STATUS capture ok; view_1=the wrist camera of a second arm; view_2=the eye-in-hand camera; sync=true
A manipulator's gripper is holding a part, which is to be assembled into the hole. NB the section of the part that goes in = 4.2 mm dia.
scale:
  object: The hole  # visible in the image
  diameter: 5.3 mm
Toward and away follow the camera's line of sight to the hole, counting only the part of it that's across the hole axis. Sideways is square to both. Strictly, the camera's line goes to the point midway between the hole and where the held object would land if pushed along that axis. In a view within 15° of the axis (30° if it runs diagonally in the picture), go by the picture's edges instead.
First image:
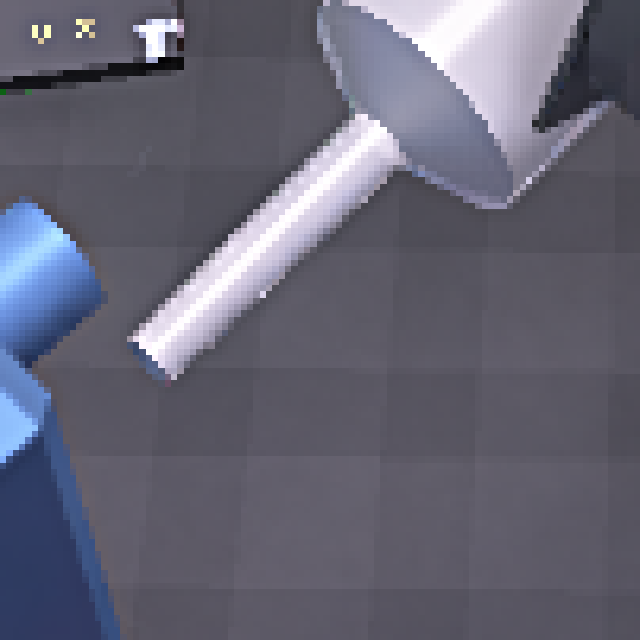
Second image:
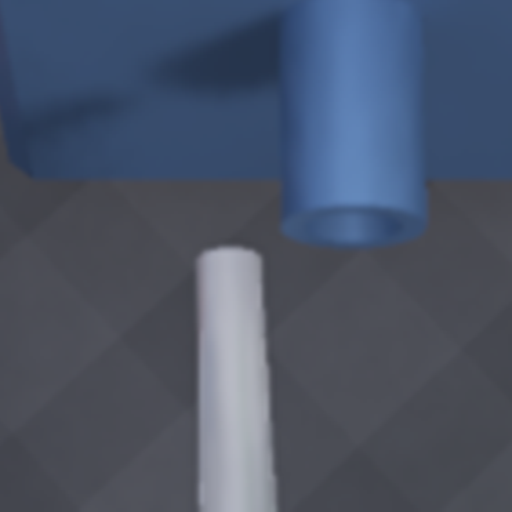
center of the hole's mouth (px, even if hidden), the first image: (60, 252)
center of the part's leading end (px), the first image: (148, 362)
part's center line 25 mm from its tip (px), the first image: (445, 76)
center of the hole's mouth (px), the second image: (353, 227)
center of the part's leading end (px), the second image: (228, 258)
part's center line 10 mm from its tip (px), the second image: (235, 440)
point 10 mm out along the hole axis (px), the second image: (356, 414)
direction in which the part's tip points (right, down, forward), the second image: [-0.04, -0.87, 0.50]
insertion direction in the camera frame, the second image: [0.00, -0.88, 0.47]
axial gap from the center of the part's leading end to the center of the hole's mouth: 0.2 mm
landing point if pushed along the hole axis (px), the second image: (228, 254)
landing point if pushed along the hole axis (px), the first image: (145, 365)

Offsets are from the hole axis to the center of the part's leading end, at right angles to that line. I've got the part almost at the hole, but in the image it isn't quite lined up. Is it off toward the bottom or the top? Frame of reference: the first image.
bottom

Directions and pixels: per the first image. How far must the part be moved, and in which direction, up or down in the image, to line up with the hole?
8.2 mm up

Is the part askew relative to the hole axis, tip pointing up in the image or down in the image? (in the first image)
down

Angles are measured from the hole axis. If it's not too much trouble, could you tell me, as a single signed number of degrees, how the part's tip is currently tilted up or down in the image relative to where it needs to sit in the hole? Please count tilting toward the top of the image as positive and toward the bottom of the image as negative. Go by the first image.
-3°
